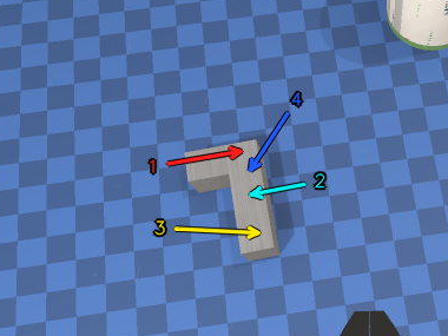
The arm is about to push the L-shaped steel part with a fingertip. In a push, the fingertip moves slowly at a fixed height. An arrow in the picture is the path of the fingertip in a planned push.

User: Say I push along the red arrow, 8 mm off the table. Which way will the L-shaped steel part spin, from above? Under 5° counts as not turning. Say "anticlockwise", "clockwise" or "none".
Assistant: clockwise

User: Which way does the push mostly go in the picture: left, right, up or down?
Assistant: right
